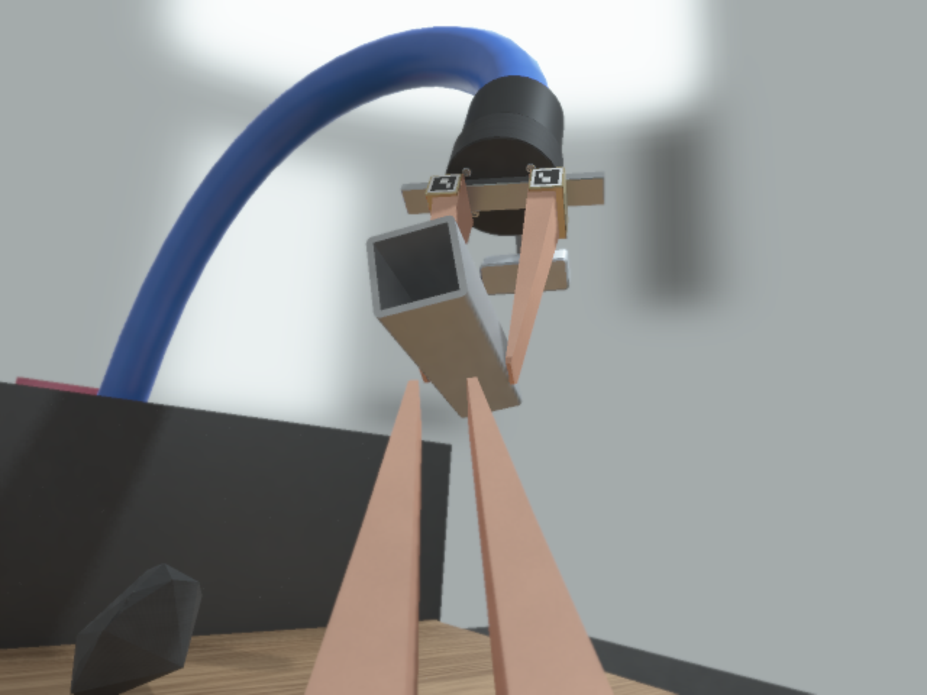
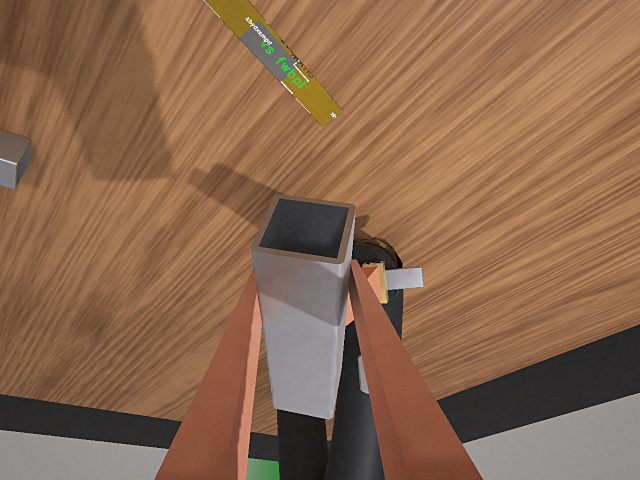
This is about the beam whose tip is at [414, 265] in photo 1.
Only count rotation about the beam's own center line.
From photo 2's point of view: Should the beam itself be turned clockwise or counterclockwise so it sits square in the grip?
Counterclockwise

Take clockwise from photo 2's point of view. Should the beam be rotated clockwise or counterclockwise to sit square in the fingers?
Counterclockwise

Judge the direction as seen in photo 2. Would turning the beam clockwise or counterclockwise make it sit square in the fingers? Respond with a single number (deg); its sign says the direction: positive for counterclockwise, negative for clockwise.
15

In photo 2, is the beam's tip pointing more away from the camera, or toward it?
Away

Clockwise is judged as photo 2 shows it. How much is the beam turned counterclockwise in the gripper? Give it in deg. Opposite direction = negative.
-15
